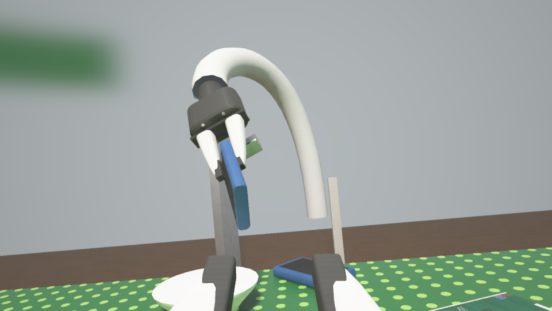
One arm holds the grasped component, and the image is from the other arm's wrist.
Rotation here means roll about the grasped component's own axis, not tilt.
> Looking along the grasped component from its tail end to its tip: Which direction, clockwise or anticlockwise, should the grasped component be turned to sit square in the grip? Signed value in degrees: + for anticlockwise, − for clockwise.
-25
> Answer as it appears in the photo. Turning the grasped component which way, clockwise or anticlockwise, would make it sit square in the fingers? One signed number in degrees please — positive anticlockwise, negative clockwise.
+25
